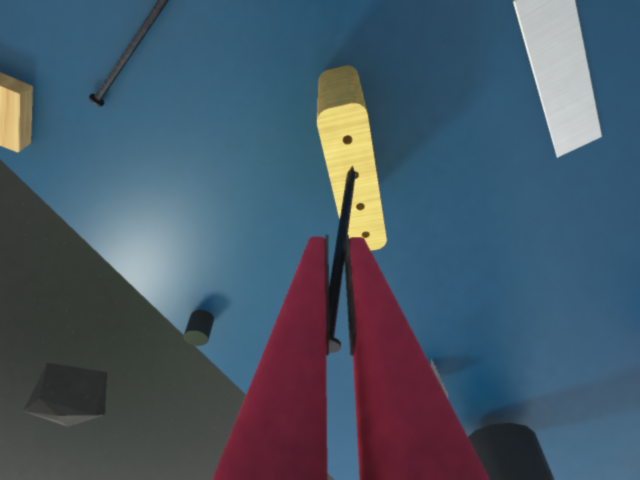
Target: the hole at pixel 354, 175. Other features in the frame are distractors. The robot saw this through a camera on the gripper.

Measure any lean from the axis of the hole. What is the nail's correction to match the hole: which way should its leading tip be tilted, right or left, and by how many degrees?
Left, 9 degrees

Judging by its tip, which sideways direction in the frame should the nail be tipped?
Left

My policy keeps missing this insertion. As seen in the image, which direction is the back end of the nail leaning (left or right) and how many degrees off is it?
Left, 9 degrees

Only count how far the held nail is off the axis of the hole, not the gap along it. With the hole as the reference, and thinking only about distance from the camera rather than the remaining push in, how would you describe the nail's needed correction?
Further from the camera

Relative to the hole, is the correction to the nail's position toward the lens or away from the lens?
Away from the lens

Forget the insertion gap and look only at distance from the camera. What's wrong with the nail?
Too close to the camera.

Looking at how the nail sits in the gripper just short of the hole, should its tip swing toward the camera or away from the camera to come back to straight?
Its tip should swing 9° away from the camera.

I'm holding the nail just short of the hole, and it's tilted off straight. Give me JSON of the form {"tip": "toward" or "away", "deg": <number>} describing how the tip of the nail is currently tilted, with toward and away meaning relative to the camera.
{"tip": "toward", "deg": 9}

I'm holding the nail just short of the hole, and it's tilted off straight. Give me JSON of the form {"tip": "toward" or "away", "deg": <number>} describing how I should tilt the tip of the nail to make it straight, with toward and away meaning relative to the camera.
{"tip": "away", "deg": 9}
